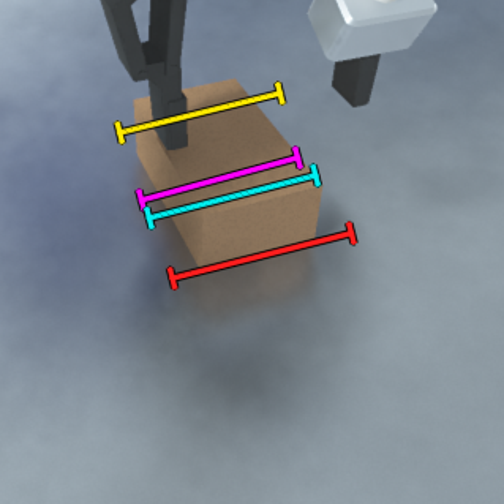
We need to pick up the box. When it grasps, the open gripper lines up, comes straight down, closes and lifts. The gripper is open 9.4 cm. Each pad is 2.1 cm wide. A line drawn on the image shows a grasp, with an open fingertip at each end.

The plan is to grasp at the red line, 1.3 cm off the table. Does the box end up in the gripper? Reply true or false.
false
